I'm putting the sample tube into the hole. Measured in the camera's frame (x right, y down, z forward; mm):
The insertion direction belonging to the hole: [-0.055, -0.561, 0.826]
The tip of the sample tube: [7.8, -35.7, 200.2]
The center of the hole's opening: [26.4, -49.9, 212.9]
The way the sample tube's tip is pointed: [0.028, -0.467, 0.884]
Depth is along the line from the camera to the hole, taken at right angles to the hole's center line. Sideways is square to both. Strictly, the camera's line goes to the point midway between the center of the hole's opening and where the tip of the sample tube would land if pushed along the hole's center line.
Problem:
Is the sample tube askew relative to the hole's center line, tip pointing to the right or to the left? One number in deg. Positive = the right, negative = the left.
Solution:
2

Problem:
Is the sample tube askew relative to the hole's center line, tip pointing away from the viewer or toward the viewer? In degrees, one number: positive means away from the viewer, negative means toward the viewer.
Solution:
8

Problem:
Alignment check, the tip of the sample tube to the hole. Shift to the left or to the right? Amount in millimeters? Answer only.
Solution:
20 mm right
